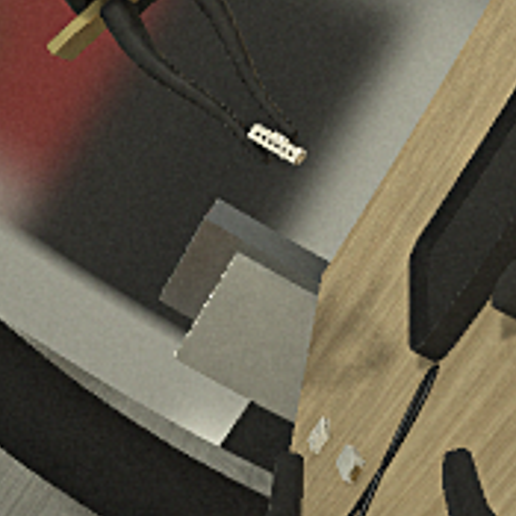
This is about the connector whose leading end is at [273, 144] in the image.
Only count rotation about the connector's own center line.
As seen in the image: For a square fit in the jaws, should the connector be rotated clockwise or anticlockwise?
Clockwise
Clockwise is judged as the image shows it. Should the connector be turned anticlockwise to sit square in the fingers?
No
